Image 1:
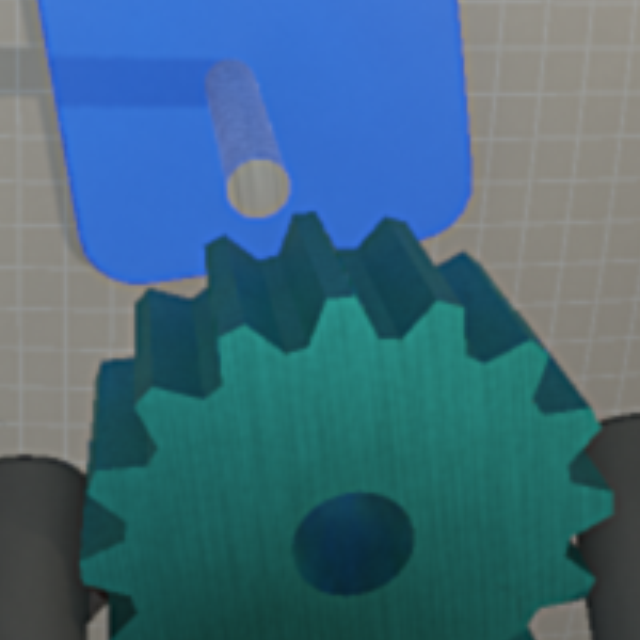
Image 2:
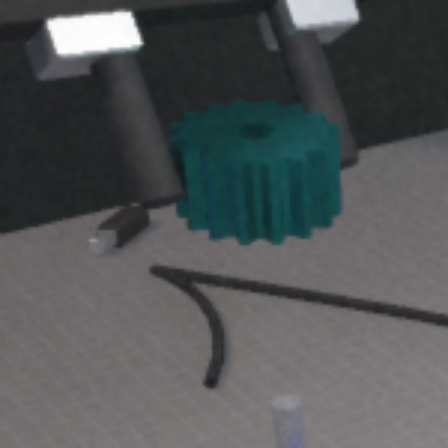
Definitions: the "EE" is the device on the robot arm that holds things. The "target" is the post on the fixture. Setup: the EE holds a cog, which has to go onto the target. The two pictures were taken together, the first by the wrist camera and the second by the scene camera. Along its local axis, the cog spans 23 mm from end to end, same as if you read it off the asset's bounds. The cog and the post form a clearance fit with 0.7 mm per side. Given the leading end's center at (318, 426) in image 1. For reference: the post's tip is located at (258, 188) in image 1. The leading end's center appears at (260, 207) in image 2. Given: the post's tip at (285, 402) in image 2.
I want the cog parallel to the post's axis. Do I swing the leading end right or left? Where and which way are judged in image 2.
right
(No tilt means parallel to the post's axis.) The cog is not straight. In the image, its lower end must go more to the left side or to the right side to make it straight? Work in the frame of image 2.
right
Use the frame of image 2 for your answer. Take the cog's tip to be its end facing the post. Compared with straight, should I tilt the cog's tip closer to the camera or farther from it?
Closer to the camera.
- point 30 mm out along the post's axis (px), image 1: (283, 280)
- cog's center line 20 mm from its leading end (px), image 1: (348, 526)
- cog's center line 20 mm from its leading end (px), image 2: (255, 141)
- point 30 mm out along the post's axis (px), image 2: (274, 315)
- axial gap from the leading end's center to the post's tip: 0.0638 m
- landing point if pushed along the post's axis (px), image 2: (286, 401)
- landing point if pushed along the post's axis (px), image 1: (256, 189)
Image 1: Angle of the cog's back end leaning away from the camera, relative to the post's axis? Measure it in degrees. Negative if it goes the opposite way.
-6.0
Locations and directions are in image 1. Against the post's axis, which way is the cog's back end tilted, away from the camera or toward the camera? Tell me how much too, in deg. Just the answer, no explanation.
toward, 6.0 degrees
